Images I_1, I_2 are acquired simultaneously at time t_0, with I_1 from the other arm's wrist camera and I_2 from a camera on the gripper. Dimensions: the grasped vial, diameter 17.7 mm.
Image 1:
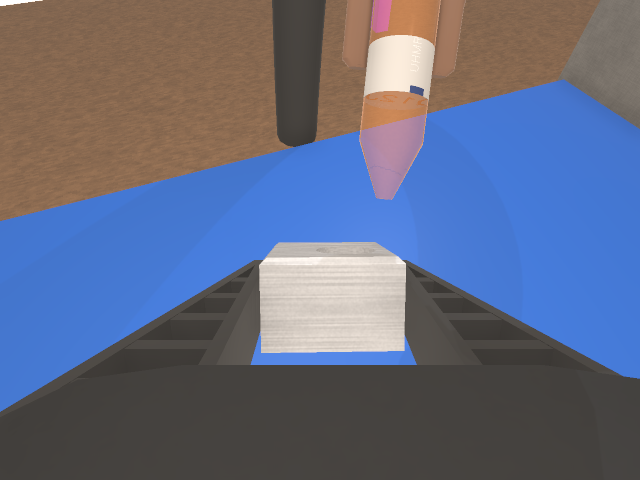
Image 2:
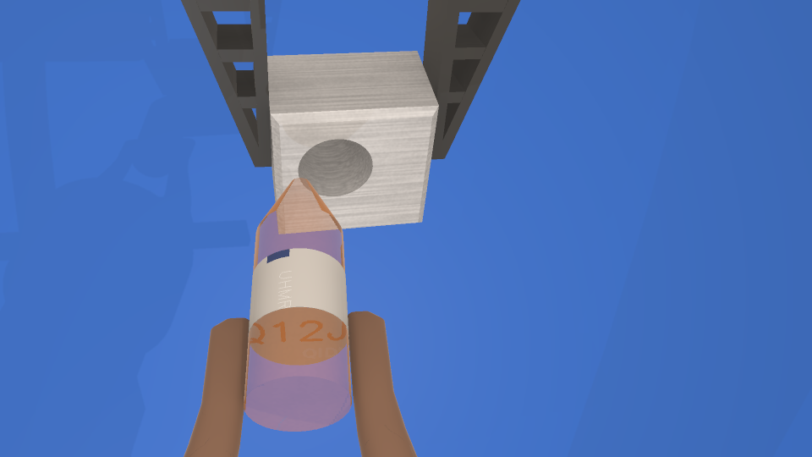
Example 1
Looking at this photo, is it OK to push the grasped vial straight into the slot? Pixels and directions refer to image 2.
Not yet. Swing the grasped vial's back end 5.7 degrees right, pivoting on its tip. Move the grasped vial 8.8 mm right and 10.9 mm farther from the camera. Then slide it straight in.
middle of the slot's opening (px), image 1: [345, 249]
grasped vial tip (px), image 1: [384, 199]
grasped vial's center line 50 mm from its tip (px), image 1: [405, 14]
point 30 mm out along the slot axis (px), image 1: [345, 153]
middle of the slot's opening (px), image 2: [335, 168]
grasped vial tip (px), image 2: [300, 185]
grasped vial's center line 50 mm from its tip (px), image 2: [298, 382]
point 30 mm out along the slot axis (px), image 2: [353, 257]
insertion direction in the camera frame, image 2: [-0.20, -0.71, 0.68]
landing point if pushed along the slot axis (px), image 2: [293, 140]
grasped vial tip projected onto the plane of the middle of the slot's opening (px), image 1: [383, 254]
